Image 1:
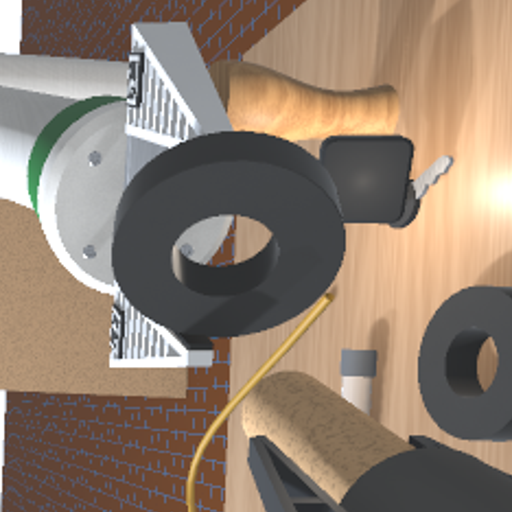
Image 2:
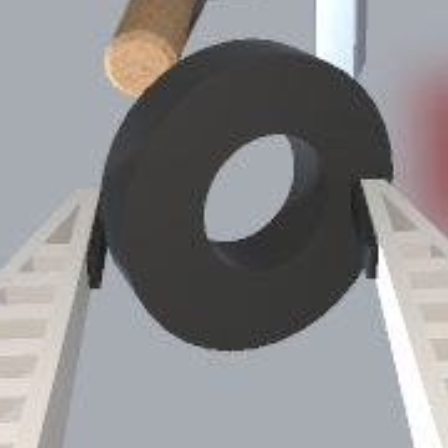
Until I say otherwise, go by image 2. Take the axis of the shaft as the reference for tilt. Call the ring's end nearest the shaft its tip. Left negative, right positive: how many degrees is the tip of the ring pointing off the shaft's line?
-26°
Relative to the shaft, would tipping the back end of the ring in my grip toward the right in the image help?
No
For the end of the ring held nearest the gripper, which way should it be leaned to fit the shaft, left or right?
left
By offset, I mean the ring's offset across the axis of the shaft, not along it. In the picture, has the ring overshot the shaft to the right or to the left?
It has overshot to the right.
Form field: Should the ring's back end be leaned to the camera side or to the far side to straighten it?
The back end should be leaned 19° to the far side.
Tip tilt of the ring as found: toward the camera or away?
As found, the tip is tilted 19° away from the camera.
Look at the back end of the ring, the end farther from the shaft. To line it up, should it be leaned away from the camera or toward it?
Away
